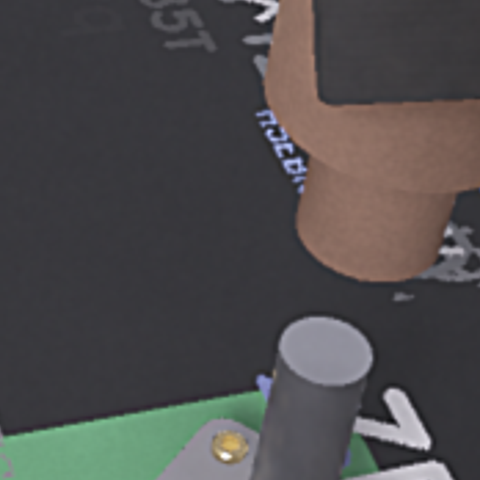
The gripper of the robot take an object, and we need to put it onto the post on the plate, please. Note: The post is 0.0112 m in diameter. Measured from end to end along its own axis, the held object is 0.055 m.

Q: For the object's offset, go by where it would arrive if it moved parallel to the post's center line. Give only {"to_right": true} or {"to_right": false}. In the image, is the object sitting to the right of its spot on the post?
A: {"to_right": true}
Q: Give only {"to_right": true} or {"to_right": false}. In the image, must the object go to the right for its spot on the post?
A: {"to_right": false}
